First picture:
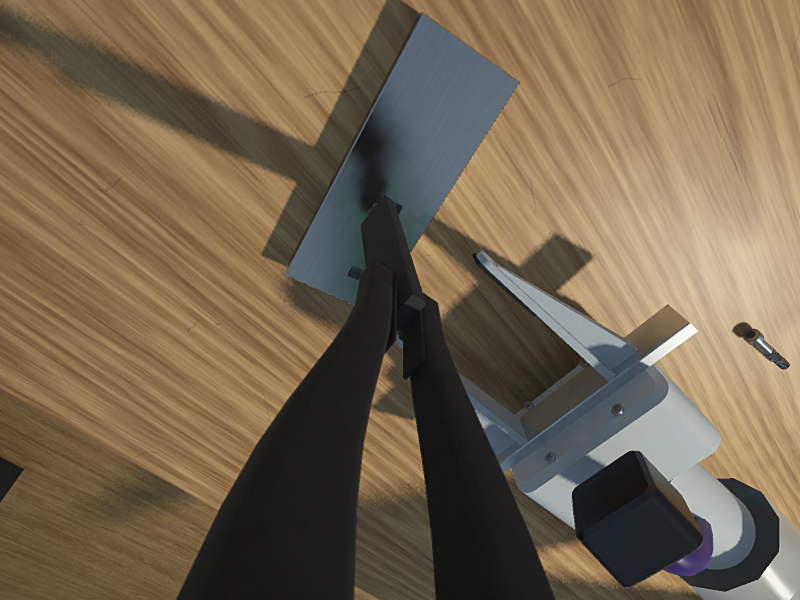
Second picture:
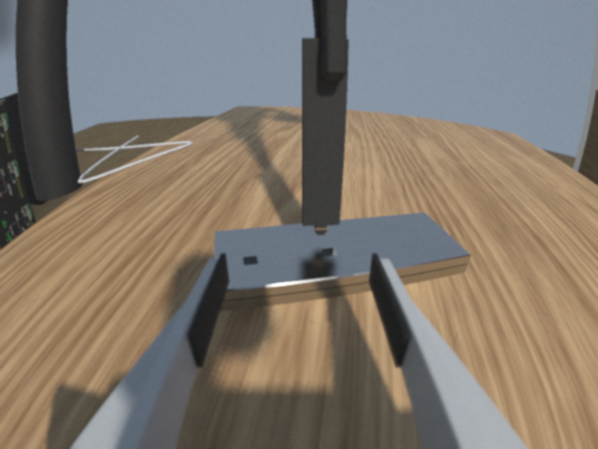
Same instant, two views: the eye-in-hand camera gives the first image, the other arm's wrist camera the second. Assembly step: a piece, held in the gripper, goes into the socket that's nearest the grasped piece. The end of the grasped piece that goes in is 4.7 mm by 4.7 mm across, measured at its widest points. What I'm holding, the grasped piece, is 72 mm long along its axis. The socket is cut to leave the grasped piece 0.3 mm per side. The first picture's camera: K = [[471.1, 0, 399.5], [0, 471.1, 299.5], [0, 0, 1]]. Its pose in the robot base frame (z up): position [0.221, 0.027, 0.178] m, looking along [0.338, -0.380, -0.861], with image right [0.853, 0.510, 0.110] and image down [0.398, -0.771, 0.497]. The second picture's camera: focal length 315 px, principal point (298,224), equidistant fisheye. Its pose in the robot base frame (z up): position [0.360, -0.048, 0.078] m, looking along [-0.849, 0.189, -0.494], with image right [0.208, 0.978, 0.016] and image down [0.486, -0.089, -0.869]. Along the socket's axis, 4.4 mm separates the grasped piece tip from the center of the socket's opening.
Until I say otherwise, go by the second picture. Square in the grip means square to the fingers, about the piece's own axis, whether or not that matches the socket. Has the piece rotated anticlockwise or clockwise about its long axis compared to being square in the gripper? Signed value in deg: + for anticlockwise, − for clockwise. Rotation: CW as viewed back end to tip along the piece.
-3
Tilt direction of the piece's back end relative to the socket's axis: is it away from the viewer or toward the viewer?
toward
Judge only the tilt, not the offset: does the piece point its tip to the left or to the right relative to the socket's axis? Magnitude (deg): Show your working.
Tip at (320,233)
50 mm back along its center line: (324,103)
If it were straight, that would be at (326,103)
The difference has a component of 2.3 px to the left
At about 3.05 px/mm, that's 2.3 / 3.05 = 0.8 mm
Its back end leans asin(0.8 / 50) = 1° that way, so its tip points to the right
So: right, 1 deg
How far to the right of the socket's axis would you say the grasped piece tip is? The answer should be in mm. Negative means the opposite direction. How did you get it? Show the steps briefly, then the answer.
Tip at (320,233), socket at (329,252)
Gap along the axis ≈ 4.4 mm
Pushed straight in, it lands at (319,242)
Its miss has a component of 10.0 px to the left
Scale that way ≈ 2.55 px/mm
Offset = 10.0 / 2.55 = 3.9 mm
So: -3.9
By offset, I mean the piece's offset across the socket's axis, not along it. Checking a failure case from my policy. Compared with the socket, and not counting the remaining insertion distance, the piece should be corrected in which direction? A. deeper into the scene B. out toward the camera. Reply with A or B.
B
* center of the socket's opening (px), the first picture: (393,209)
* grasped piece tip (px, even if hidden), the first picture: (376,208)
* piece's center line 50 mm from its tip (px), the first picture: (390,275)
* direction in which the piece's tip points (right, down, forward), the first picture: [-0.12, -0.53, 0.84]
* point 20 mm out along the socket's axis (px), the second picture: (332,204)
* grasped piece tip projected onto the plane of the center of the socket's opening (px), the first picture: (375,204)
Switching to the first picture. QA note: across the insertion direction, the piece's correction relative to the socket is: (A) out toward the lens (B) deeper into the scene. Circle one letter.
B
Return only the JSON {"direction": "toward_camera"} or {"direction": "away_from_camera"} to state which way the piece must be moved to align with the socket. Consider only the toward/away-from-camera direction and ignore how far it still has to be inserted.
{"direction": "away_from_camera"}
